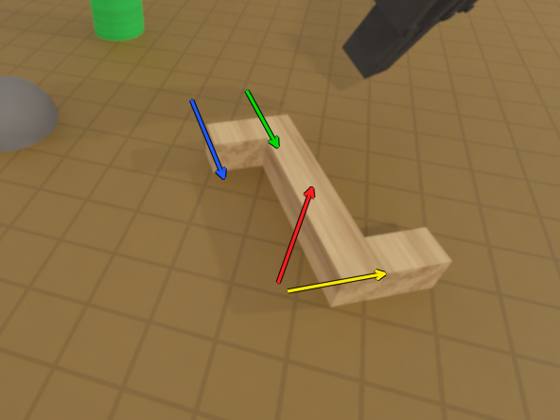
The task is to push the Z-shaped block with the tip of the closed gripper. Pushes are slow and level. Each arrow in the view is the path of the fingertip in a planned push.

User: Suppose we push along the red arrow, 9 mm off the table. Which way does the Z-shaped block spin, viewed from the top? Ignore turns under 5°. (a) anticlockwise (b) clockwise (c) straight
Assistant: a
